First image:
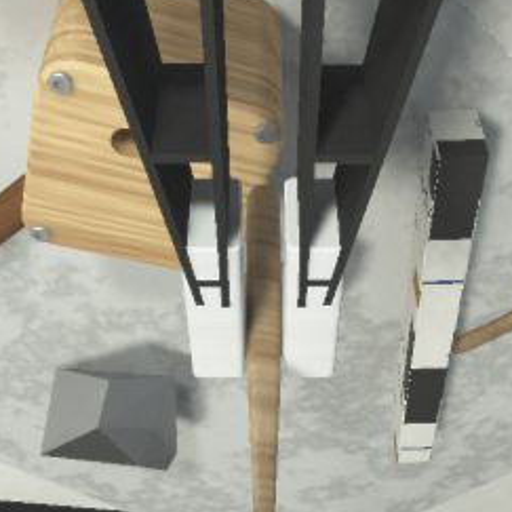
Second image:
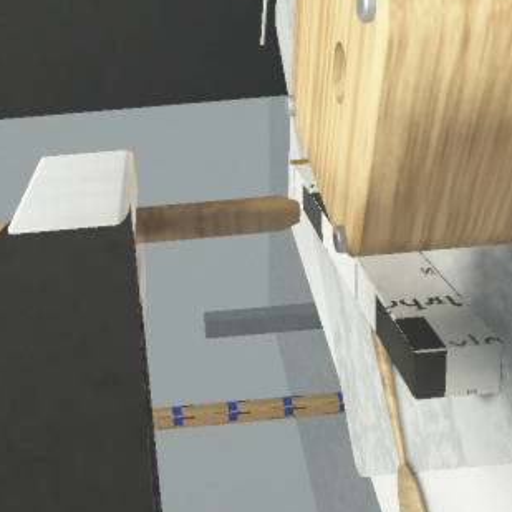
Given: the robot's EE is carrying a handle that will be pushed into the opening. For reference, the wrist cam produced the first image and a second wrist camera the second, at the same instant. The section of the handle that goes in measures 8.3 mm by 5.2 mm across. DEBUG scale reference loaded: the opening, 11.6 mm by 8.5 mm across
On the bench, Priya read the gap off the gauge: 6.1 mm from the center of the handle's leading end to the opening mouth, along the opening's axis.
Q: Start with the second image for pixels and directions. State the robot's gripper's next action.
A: Shift the handle 26.1 mm up in the image and 18.7 mm towards the camera. Then slide it straight in.

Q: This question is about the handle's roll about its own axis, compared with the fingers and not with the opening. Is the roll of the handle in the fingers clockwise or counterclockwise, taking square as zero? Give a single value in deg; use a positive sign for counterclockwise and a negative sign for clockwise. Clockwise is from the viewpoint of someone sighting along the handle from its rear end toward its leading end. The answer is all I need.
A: -15
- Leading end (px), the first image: x=263, y=189
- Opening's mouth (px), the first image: x=134, y=144
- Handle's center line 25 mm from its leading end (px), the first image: x=263, y=262
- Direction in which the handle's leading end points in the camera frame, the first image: [-0.03, -0.78, 0.62]
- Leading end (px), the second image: x=298, y=211
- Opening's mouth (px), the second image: x=339, y=73
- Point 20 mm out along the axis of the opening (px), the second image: x=229, y=82
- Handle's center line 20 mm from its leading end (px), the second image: x=203, y=220
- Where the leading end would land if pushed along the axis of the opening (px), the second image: x=327, y=209
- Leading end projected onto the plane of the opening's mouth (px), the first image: x=263, y=173

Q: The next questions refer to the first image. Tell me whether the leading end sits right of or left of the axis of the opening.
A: Right
